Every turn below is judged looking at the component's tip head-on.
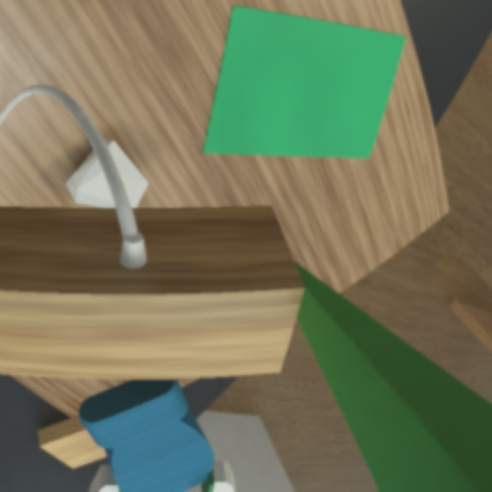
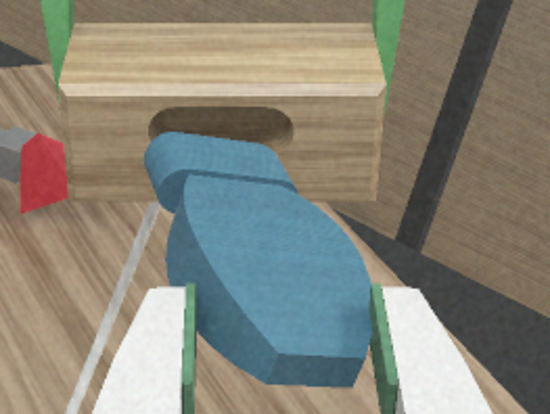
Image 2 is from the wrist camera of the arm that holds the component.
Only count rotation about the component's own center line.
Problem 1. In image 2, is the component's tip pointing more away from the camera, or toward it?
away
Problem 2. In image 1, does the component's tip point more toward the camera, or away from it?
toward
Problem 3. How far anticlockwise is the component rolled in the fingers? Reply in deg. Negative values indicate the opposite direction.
18
